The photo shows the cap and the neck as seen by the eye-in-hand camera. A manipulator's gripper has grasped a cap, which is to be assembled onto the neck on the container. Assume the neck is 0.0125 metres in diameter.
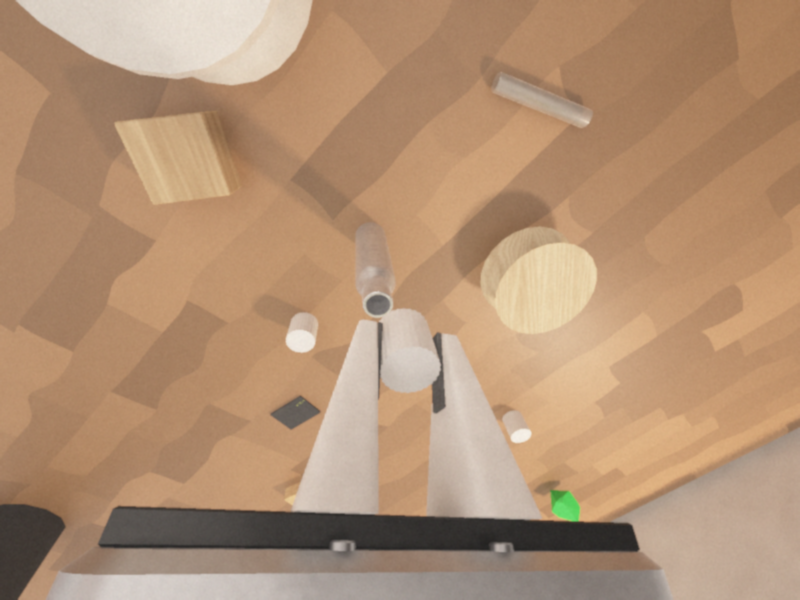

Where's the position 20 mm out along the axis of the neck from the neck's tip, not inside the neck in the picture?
(381, 334)
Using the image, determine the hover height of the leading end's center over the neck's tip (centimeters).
2.4
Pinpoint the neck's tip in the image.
(378, 305)
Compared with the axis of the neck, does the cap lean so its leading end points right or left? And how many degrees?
0 degrees
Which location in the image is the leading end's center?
(402, 330)
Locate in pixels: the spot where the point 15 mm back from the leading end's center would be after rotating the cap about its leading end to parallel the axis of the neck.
(408, 358)
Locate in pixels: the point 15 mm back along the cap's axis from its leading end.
(408, 358)
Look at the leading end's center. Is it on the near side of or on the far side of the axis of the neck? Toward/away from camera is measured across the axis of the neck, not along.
Near side
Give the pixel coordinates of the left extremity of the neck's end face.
(363, 307)
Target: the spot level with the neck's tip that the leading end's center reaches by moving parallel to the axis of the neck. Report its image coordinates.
(395, 296)
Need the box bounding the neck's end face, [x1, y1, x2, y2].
[363, 292, 393, 317]
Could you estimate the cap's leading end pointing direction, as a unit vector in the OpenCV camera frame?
[-0.11, -0.51, 0.85]
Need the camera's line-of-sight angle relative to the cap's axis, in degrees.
37
